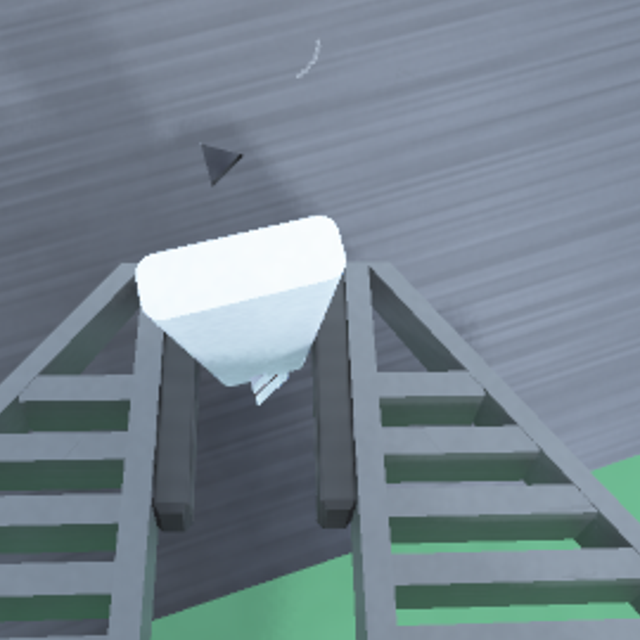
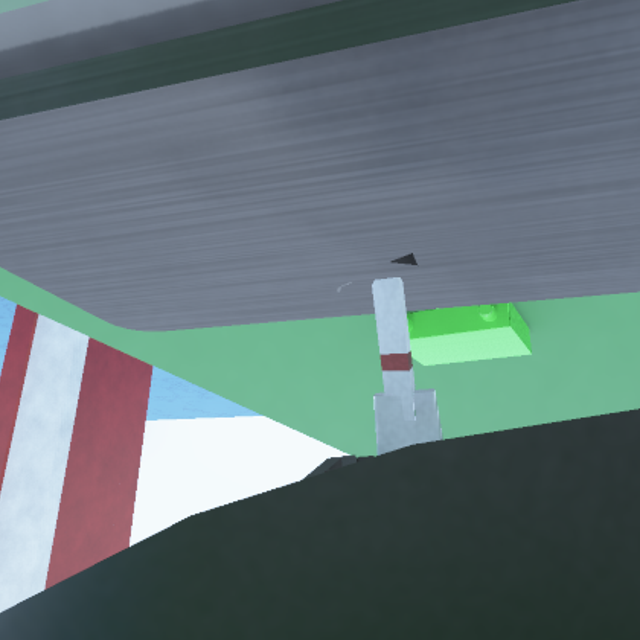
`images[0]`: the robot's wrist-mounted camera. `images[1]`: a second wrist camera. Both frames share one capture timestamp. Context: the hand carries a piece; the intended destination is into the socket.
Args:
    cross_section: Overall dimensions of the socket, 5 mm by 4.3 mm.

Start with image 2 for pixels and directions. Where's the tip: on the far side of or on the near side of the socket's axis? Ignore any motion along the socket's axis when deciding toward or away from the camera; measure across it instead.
near side
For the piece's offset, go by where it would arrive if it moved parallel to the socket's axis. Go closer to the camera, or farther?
Farther.
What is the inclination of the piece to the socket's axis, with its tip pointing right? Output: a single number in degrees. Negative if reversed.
-5
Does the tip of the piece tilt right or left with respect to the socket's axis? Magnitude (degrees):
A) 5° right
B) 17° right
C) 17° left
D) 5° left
D
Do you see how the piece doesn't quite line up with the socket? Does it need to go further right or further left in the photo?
It needs to go further right.
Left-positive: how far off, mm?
2 mm
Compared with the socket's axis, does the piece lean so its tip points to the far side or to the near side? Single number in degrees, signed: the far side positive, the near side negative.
-22
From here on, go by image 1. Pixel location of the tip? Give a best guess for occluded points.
[265, 383]
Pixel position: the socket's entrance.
[219, 162]
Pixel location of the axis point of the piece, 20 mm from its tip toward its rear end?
[259, 353]
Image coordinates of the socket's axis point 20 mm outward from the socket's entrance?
[230, 169]
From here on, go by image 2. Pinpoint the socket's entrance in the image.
[406, 260]
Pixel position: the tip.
[390, 278]
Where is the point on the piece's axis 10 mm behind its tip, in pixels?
[400, 361]
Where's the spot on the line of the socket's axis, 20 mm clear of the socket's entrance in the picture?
[410, 384]
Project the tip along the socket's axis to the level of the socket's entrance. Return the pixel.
[388, 189]
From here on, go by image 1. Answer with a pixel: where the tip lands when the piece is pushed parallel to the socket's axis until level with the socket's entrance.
[254, 355]
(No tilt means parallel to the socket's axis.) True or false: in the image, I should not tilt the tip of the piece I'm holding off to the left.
False
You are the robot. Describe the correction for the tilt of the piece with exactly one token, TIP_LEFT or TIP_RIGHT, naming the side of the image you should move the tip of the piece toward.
TIP_LEFT
